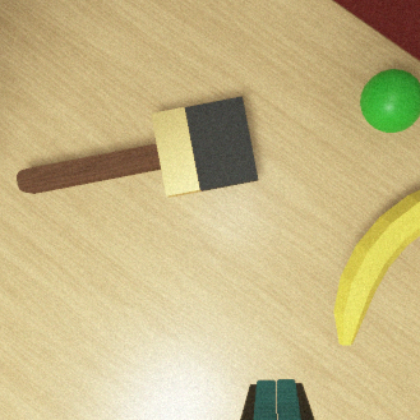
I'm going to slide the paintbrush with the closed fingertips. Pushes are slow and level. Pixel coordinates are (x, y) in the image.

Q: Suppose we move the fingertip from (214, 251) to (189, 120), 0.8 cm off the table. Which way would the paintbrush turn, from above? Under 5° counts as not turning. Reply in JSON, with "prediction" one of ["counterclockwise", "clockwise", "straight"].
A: {"prediction": "counterclockwise"}
